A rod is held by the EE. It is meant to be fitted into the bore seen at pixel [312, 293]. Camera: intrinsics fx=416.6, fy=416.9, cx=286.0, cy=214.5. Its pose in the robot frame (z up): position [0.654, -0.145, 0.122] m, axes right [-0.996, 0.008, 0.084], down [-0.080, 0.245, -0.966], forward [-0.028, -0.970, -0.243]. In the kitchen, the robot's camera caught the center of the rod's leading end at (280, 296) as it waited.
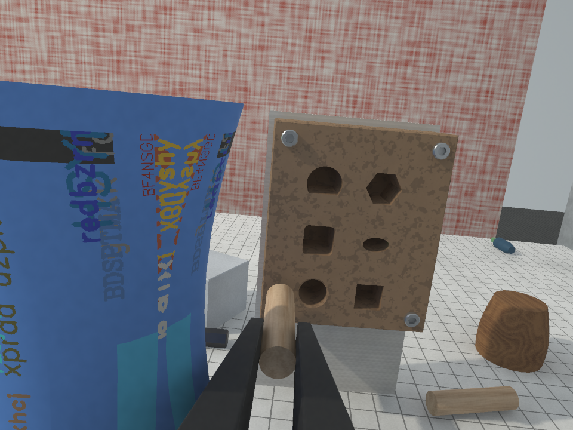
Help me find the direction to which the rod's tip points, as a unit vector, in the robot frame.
[-0.01, -1.00, 0.01]
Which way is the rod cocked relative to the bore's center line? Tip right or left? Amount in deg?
Right, 1°
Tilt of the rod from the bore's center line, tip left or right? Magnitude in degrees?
Right, 1°
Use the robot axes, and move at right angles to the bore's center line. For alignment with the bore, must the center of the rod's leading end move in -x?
Yes
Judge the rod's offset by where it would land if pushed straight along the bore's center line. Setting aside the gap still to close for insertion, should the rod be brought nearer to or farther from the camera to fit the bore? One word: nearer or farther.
farther
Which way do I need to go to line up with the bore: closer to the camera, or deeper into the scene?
Deeper into the scene.
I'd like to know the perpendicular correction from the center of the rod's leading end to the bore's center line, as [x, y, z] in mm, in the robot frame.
[-11.7, 0.0, 0.8]
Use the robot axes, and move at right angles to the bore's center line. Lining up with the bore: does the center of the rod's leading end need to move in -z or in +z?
+z
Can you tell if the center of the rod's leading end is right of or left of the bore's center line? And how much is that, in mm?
Left, 12 mm
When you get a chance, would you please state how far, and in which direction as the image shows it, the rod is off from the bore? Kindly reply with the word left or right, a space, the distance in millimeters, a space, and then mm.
left 12 mm
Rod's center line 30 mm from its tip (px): (278, 343)
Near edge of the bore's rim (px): (311, 280)
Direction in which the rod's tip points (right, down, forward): [0.00, -0.26, 0.97]
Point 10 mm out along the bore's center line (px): (314, 306)
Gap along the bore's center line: 3 mm
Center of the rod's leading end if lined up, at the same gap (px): (313, 296)
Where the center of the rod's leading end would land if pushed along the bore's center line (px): (280, 293)
